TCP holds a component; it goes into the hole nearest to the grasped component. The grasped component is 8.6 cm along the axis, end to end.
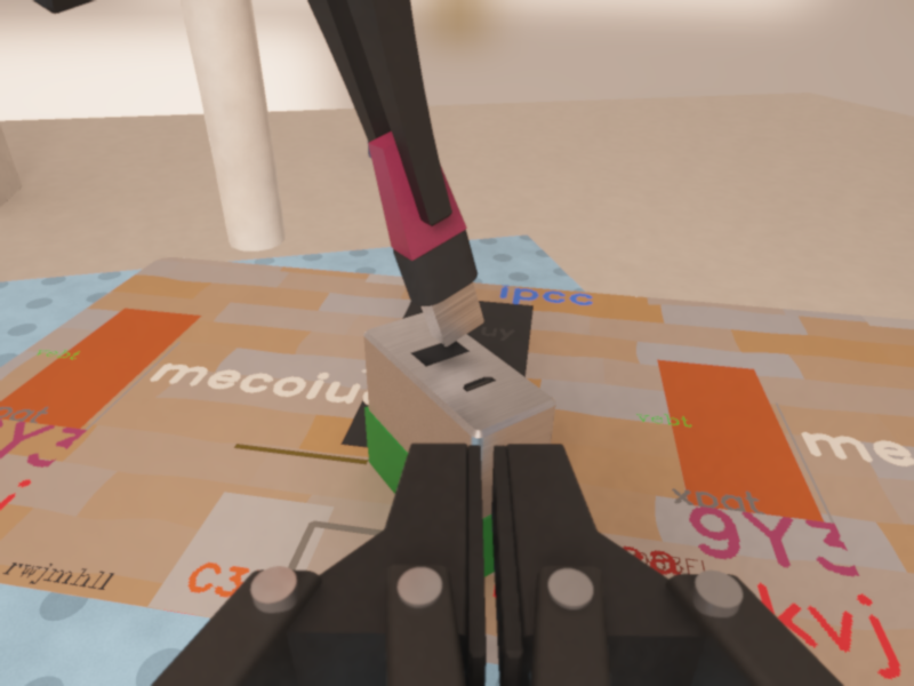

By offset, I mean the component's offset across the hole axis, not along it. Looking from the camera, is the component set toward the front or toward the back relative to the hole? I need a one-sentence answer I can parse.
It is set toward the back.
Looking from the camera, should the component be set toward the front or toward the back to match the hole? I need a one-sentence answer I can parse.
It should be set toward the front.
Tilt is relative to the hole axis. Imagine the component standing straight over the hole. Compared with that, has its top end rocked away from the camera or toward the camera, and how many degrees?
Toward the camera, 9 degrees.
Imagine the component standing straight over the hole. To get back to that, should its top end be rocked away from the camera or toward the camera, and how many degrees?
Away from the camera, 9 degrees.
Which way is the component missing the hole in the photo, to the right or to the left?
It's missing it to the right.
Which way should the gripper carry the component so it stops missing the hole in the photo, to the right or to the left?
It should carry it to the left.
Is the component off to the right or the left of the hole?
It's off to the right.
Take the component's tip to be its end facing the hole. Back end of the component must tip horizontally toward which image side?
Right
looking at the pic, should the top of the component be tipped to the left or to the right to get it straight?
right
